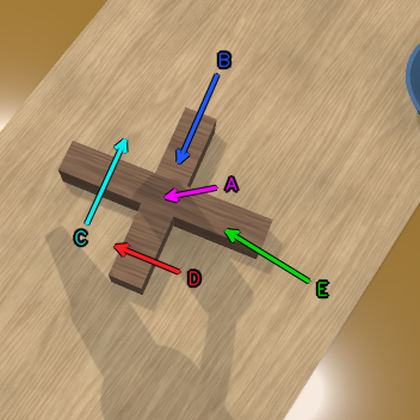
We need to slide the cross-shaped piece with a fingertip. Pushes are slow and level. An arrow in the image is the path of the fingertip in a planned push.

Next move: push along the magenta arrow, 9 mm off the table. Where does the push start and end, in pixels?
From [215, 187] to [166, 197]

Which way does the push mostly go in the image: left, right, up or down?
left

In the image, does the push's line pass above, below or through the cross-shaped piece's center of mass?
Through it

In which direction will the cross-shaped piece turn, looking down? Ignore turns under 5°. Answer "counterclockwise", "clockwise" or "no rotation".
no rotation
